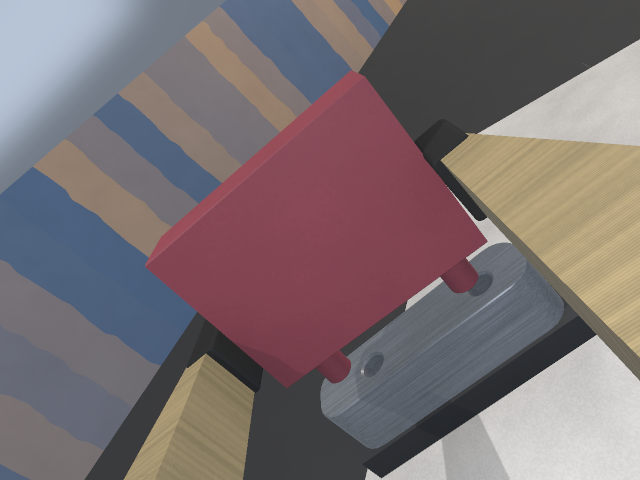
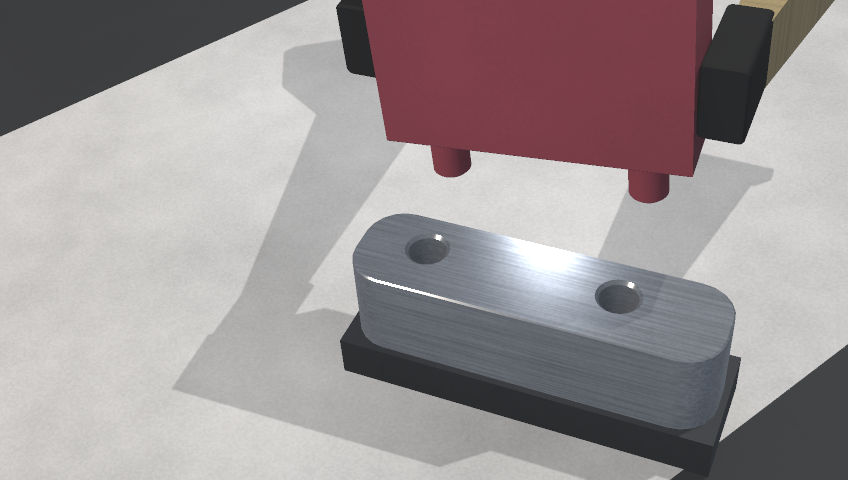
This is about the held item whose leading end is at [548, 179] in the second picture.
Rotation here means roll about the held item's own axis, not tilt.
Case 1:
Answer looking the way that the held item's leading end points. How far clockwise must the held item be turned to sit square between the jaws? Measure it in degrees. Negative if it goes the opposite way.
3
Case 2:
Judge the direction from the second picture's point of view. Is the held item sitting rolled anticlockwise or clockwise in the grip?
Anticlockwise
